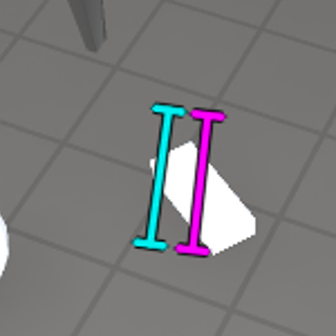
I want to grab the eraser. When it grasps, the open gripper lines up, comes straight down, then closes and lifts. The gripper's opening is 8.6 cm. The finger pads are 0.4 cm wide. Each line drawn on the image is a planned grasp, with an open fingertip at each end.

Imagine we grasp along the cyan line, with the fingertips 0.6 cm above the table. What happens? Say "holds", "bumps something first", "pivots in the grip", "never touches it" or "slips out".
slips out
